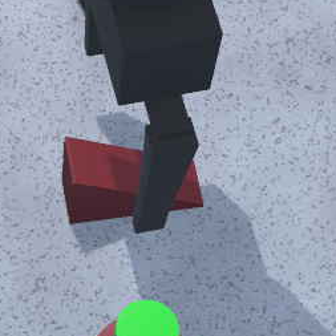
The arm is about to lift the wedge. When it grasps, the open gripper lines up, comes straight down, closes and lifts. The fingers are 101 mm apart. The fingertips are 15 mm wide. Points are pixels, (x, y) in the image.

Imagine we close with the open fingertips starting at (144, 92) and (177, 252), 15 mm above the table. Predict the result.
It's held firmly, and lifts cleanly.
